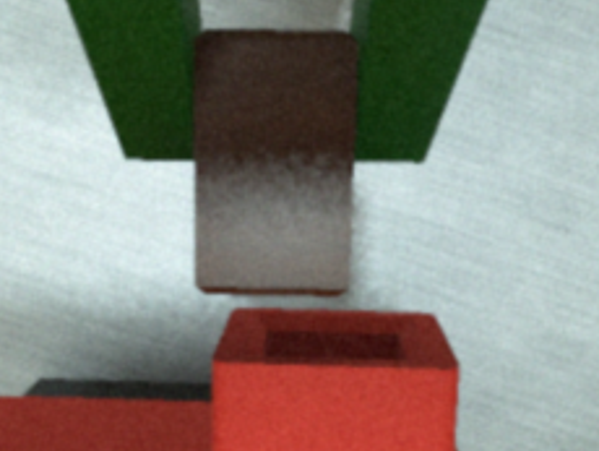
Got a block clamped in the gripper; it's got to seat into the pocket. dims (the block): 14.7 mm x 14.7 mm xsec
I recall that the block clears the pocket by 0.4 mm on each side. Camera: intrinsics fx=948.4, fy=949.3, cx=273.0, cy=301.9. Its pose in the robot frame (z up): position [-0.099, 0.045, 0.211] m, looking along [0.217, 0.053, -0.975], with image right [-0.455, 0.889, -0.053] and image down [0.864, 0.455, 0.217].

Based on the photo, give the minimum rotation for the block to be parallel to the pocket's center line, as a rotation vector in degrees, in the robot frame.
[0, 0, 0]
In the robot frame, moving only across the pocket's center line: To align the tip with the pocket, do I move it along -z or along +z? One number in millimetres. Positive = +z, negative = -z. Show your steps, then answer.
Move right ≈ 6.7 mm, along [-0.44, 0.90, -0.02]
Move to the far side ≈ 5.1 mm, along [0.01, -0.01, -1.00]
z: 6.7 × -0.02 + 5.1 × -1.0 = -5.2 mm
So: -5.2
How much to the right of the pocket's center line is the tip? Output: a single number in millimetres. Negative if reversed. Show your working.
Tip at [272, 282], pocket at [334, 334]
Gap along the axis ≈ 6.7 mm
Pushed straight in, it lands at [271, 345]
Its miss has a component of 62.5 px left
Scale that way ≈ 9.36 px/mm
Offset = 62.5 / 9.36 = 6.7 mm
So: -6.7
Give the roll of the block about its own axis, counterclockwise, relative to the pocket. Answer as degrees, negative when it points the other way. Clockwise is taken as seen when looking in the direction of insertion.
3
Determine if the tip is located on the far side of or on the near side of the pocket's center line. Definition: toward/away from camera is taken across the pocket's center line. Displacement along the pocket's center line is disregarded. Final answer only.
Near side
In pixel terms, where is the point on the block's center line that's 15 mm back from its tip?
[274, 134]
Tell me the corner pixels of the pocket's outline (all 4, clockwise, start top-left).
[267, 316], [400, 320], [412, 356], [258, 351]
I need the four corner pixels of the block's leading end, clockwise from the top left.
[214, 270], [330, 272], [338, 296], [205, 294]
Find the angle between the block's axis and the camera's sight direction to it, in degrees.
79
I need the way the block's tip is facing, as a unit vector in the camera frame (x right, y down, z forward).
[-0.02, 0.98, 0.22]
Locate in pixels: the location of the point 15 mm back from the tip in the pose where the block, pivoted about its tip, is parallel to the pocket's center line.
[274, 134]
